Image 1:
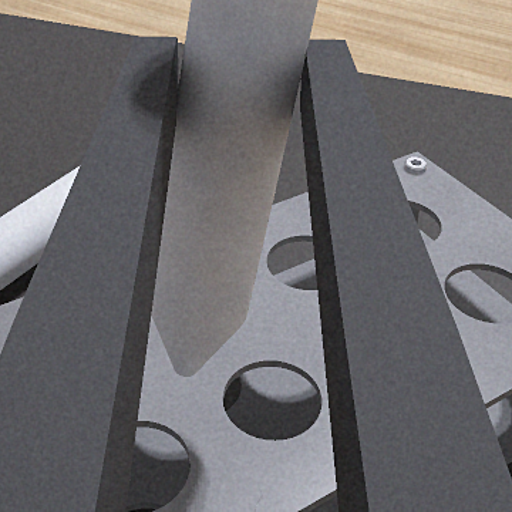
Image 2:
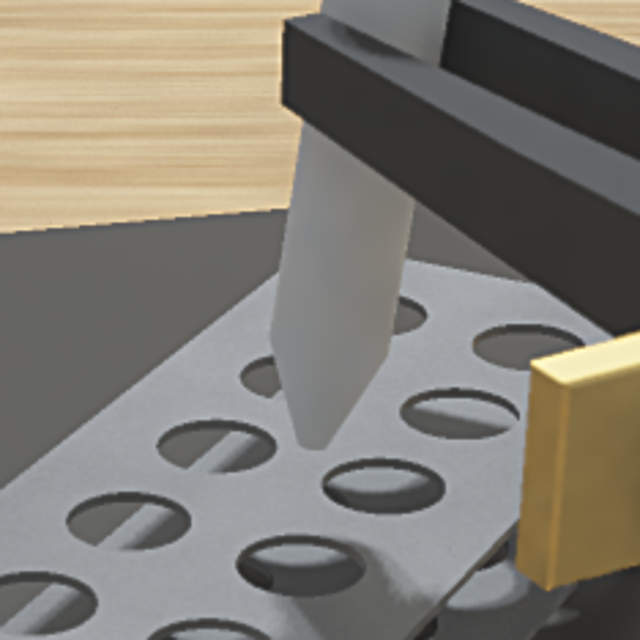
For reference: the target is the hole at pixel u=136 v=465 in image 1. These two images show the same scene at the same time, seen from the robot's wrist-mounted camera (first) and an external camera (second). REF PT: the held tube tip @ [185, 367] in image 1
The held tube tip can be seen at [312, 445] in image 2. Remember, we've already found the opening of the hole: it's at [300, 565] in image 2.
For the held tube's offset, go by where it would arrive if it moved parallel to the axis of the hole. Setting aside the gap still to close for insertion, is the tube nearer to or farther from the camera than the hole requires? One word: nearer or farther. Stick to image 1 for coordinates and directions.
farther
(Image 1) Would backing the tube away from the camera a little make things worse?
Yes
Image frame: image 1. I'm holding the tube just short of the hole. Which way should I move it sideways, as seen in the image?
Left.
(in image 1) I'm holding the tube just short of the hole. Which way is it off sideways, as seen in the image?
Right.
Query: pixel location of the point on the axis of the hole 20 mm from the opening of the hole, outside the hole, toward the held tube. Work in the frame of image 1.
[131, 379]
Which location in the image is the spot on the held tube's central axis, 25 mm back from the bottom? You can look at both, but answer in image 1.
[207, 252]
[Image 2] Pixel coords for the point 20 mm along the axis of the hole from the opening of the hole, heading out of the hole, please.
[305, 433]
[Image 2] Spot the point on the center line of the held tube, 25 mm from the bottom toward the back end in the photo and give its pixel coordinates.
[340, 273]
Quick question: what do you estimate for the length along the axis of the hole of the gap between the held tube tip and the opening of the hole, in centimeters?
1.20
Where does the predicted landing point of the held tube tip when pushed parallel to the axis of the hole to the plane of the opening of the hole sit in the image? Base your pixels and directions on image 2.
[309, 522]
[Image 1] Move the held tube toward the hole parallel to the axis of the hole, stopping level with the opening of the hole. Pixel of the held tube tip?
[186, 416]
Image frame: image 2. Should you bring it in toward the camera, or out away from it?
In toward the camera
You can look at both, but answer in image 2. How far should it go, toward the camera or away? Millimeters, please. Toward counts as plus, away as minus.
+12.5 mm
